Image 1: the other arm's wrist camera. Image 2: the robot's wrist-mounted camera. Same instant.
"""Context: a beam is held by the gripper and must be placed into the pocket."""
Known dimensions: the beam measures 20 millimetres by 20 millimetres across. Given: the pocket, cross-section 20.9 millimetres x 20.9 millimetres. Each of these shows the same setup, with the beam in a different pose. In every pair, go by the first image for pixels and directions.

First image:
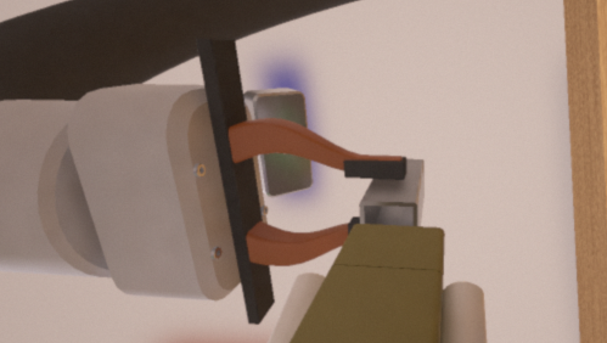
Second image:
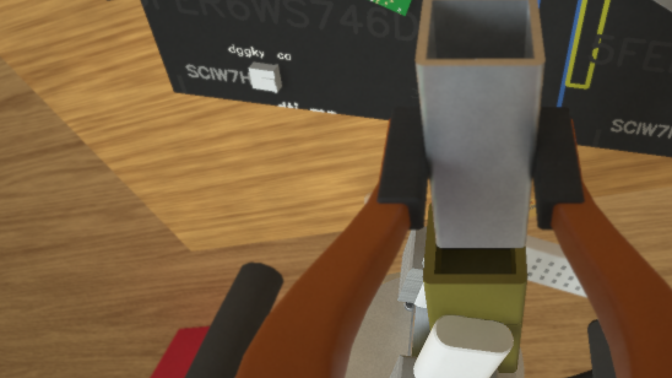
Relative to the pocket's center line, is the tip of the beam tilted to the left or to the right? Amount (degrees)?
right, 1 degree
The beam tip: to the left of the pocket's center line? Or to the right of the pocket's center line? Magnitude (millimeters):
left, 6.4 mm
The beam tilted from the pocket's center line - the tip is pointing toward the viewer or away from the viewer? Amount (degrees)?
toward, 1 degree
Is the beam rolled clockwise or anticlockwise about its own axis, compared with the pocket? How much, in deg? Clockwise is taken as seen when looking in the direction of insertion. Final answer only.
0 degrees
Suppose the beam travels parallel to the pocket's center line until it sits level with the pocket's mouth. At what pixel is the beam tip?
(377, 260)

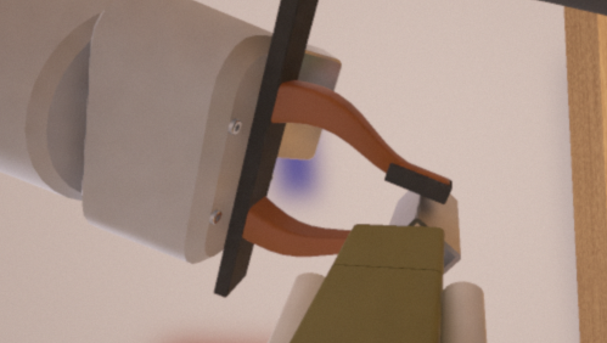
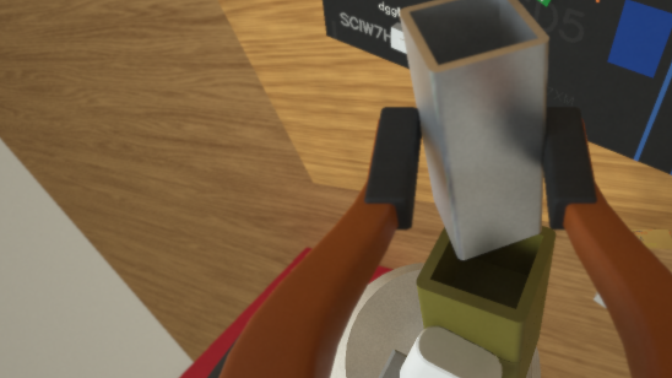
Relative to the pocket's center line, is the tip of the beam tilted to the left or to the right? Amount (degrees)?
0 degrees
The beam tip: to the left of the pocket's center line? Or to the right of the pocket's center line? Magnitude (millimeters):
right, 5.4 mm
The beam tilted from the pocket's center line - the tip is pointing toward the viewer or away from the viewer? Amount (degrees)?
toward, 3 degrees
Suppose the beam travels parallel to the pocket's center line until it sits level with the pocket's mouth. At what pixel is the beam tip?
(415, 274)

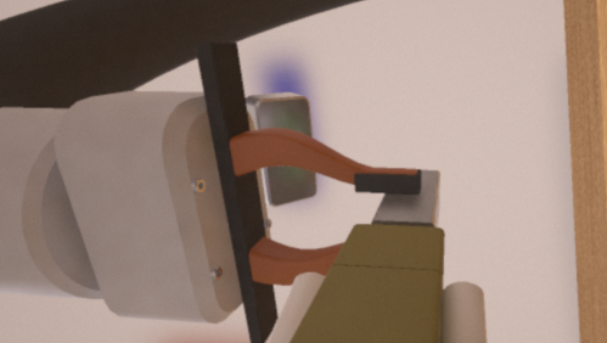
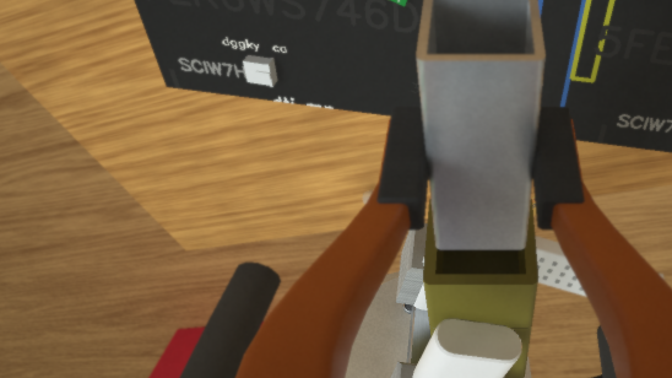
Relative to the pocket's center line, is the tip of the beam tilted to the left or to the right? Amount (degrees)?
0 degrees
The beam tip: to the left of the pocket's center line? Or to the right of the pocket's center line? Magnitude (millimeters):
0.0 mm
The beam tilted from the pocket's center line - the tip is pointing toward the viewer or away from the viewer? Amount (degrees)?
0 degrees
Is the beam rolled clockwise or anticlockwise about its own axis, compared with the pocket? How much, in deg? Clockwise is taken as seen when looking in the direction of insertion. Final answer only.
0 degrees
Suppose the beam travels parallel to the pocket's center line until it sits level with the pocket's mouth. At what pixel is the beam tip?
(398, 265)

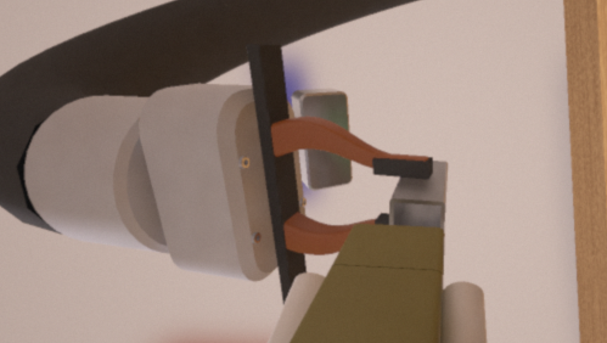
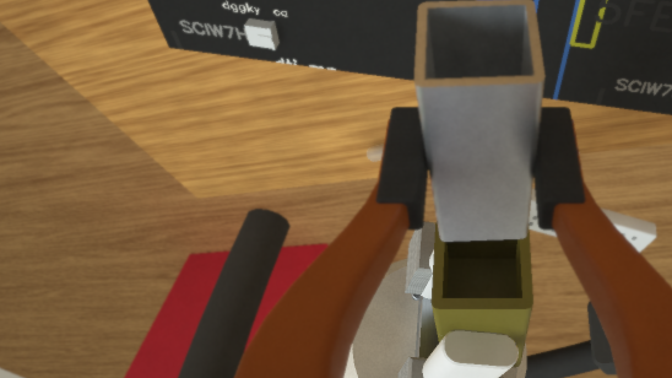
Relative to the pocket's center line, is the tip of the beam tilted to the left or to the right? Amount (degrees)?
0 degrees
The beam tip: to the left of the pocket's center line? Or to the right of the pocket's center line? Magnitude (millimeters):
right, 2.8 mm
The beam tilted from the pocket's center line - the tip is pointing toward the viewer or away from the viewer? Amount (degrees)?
toward, 1 degree
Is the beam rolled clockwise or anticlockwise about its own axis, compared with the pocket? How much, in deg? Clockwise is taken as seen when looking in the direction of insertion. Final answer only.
anticlockwise, 2 degrees
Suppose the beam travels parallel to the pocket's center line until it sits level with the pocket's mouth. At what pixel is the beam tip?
(408, 266)

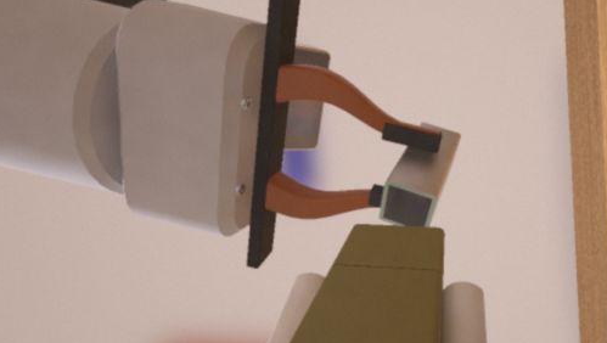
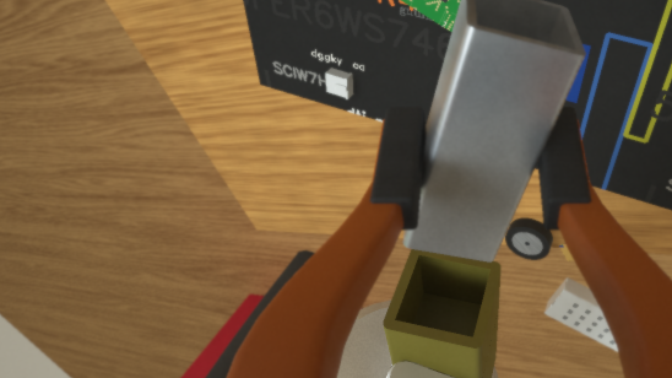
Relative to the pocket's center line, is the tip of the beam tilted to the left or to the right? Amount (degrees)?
left, 7 degrees
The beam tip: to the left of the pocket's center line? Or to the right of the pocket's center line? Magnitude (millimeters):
left, 2.4 mm
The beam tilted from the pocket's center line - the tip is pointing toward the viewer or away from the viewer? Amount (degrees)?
away, 16 degrees
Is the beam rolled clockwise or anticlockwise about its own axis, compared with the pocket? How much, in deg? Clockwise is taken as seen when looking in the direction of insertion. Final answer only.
anticlockwise, 14 degrees
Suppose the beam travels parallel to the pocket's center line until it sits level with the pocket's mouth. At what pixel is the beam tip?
(392, 256)

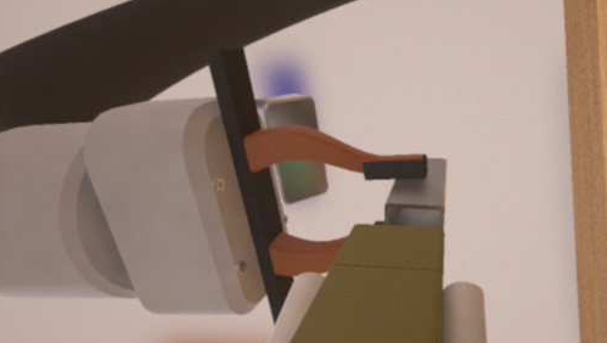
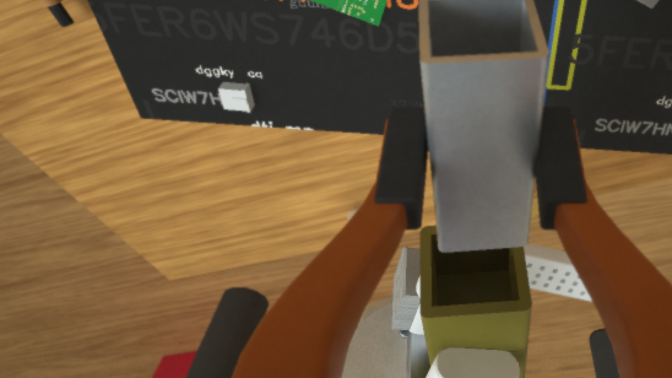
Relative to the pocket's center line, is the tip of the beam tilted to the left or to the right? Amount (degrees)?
0 degrees
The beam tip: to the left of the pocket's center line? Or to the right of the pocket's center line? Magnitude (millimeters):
right, 2.2 mm
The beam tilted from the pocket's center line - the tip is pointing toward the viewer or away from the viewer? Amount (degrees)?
away, 1 degree
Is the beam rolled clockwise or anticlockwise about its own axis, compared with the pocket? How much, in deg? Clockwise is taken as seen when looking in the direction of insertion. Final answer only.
anticlockwise, 1 degree
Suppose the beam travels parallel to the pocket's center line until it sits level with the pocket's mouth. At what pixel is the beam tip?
(407, 259)
